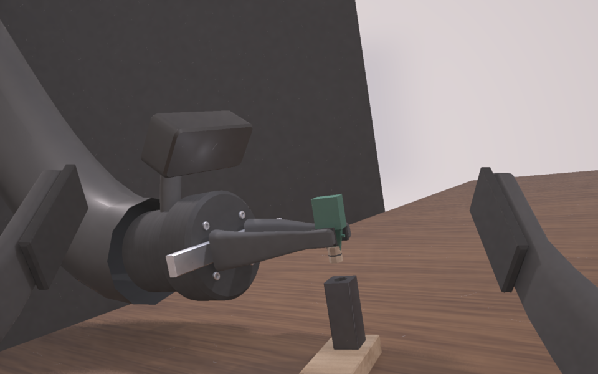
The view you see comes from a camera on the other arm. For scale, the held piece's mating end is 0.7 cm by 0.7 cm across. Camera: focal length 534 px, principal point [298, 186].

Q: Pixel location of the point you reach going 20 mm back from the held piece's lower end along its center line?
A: [330, 226]

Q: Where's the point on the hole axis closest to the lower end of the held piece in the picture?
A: [337, 264]

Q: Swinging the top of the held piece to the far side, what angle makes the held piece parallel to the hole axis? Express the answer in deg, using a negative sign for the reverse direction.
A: 0

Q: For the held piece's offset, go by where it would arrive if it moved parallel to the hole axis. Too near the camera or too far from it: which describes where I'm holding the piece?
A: Too far from it.

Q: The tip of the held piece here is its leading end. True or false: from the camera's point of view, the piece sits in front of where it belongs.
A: False

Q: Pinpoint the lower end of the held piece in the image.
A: [336, 261]

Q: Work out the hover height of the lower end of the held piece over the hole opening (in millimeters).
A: 8

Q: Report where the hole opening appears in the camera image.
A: [340, 279]

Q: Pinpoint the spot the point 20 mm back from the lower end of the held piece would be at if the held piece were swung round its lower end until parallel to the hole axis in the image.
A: [330, 226]

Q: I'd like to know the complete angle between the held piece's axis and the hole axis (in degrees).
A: 0
